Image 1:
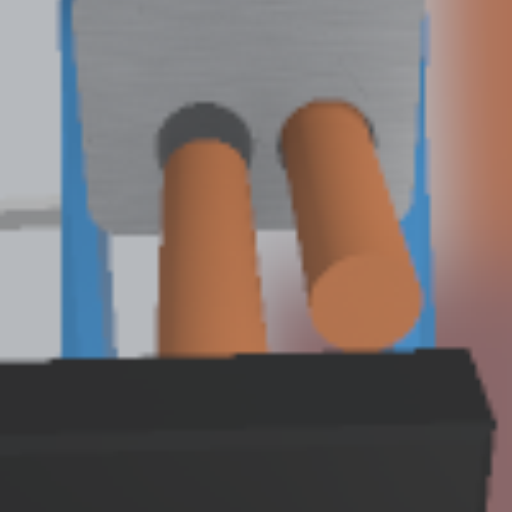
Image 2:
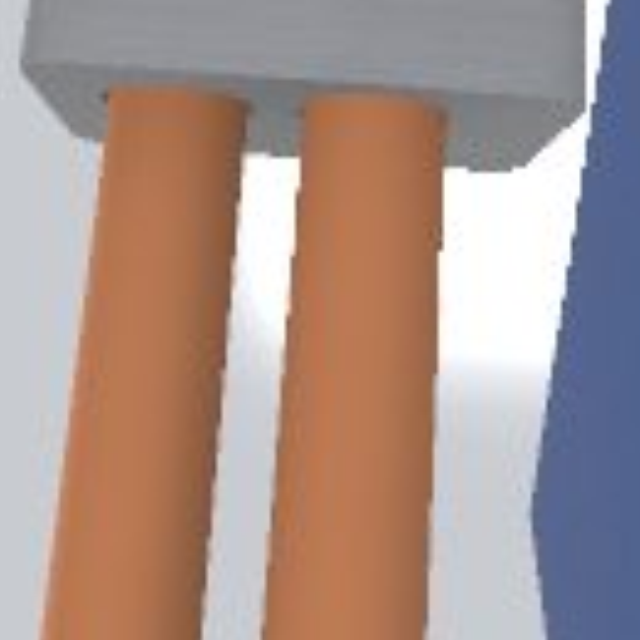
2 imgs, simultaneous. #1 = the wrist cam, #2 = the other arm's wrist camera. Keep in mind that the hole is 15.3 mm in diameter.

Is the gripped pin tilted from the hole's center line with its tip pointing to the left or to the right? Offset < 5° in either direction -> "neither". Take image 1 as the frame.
neither

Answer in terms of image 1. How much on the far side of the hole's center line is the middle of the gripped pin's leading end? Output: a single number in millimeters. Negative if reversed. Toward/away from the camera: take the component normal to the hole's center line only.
5.1
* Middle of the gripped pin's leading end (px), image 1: (205, 179)
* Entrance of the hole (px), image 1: (204, 149)
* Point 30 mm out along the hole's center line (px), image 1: (205, 236)
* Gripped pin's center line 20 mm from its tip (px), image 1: (207, 236)
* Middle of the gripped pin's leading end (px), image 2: (375, 109)
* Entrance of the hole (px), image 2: (372, 117)
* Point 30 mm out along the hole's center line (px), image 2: (355, 450)
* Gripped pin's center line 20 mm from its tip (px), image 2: (361, 333)
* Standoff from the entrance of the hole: 0.2 mm
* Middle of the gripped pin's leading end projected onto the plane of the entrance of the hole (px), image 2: (375, 107)
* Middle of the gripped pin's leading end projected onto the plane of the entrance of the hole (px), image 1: (205, 179)
